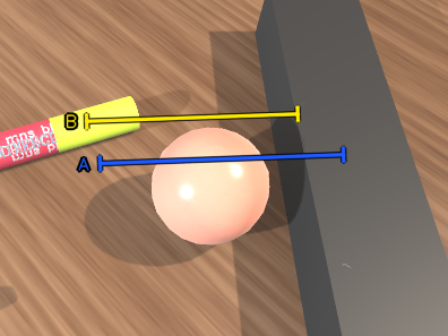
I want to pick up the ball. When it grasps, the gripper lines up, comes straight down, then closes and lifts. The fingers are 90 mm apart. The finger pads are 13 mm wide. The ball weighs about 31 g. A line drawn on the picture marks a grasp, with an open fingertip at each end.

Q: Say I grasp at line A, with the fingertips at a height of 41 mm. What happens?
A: It slips out of the fingers as they lift.
